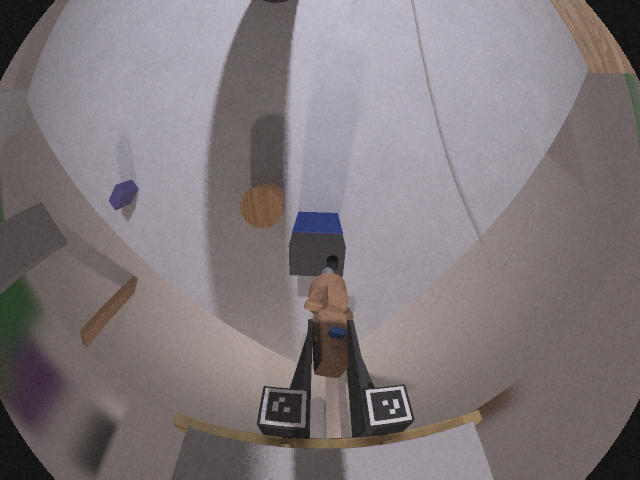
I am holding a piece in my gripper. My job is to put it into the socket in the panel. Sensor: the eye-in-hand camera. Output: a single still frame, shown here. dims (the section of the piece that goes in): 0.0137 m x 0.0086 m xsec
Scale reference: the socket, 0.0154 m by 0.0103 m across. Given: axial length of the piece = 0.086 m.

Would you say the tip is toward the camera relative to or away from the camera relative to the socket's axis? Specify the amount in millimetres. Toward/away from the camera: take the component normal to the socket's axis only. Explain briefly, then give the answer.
Tip at (326, 274), socket at (332, 263)
Gap along the axis ≈ 19.9 mm
Pushed straight in, it lands at (325, 261)
Its miss has a component of 1.7 px toward the camera
Scale that way ≈ 1.01 px/mm
Offset = 1.7 / 1.01 = 1.7 mm
Answer: Toward, 1.7 mm
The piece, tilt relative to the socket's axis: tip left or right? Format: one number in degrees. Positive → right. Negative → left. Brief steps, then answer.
Tip at (326, 274)
50 mm back along its center line: (328, 319)
If it were straight, that would be at (328, 319)
The difference has a component of 0.0 px right
At about 1.69 px/mm, that's 0.0 / 1.69 = 0.0 mm
Its back end leans asin(0.0 / 50) = 0° that way
Answer: 0
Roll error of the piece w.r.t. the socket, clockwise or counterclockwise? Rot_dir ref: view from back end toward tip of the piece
Clockwise
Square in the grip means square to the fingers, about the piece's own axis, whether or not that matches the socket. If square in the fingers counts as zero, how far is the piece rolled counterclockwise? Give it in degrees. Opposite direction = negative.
-17
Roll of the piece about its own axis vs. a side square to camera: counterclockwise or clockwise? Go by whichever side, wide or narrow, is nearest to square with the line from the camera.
Clockwise
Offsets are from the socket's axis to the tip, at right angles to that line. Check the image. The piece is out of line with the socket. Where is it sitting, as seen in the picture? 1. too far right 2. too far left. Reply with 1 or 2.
2
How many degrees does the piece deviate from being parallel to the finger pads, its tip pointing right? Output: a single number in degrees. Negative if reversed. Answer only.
0
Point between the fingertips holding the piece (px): (329, 326)
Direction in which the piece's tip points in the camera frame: [0.00, -0.41, 0.91]
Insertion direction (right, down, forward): [0.00, -0.41, 0.91]
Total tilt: 0°
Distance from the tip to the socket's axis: 5.6 mm
